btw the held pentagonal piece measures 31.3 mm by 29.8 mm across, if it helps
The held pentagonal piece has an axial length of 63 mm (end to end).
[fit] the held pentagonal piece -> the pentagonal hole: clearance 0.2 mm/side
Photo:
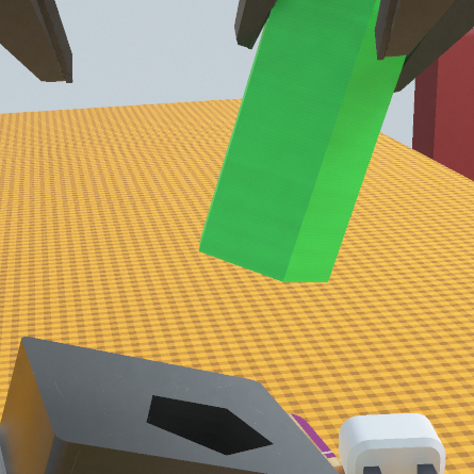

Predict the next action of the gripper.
It's lined up and straight, so push it straight in.
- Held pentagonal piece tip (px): (257, 260)
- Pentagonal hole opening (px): (205, 424)
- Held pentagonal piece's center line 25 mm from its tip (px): (292, 150)
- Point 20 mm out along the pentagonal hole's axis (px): (230, 345)
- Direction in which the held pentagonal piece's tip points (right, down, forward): [-0.28, 0.91, 0.30]
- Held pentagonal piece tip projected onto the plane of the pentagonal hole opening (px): (205, 424)
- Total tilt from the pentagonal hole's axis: 0°
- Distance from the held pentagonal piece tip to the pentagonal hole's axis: 0 mm
